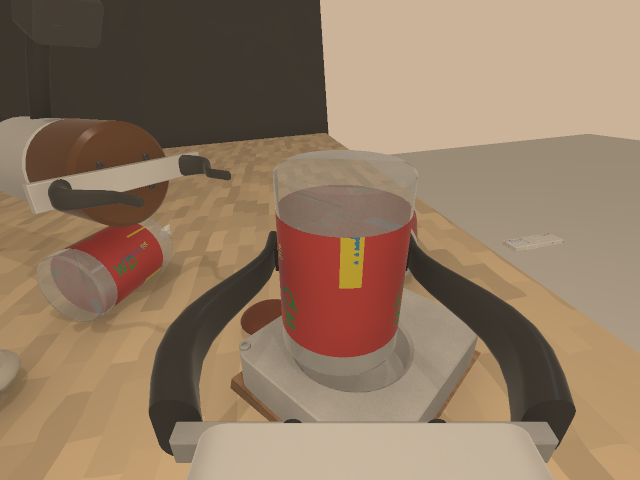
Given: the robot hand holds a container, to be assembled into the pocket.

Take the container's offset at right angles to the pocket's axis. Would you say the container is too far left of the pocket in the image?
Yes
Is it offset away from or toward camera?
Toward
